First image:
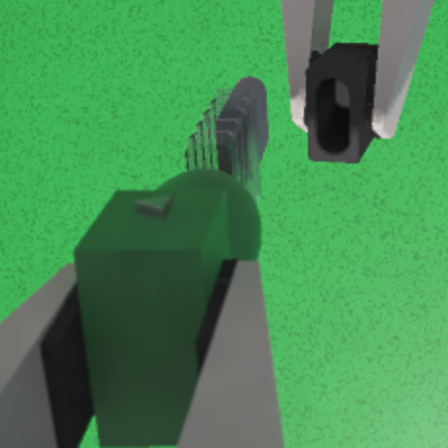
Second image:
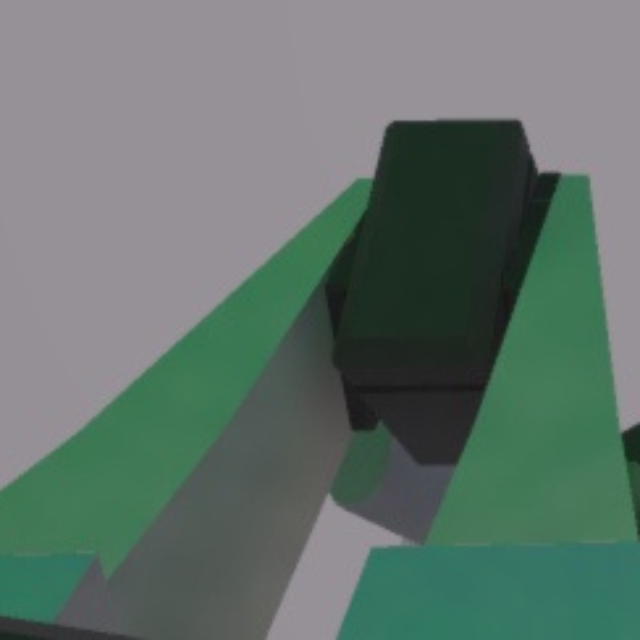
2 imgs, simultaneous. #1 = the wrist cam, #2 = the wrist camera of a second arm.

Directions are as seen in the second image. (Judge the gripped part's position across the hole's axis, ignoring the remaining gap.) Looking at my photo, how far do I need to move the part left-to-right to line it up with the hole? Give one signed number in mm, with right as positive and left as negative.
+13 mm
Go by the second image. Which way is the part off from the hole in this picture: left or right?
left
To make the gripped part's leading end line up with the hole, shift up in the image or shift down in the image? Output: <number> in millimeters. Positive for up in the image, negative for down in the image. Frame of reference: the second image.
3
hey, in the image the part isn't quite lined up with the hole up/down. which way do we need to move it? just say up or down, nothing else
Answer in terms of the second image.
up
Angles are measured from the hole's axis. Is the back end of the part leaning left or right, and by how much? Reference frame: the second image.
Right, 11°
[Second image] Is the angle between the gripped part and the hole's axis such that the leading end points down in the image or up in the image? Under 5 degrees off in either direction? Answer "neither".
neither
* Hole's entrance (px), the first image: x=332, y=116
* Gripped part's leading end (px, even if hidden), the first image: x=252, y=112
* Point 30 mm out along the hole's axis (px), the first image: x=286, y=174
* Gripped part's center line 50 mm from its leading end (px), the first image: x=197, y=237
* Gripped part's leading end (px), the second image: x=366, y=422
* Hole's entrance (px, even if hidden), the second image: x=495, y=351
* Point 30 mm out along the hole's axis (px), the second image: x=549, y=454
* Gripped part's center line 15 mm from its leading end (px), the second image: x=437, y=465
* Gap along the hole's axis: 9 mm
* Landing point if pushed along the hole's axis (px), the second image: x=337, y=389
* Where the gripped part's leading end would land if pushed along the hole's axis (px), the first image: x=267, y=98
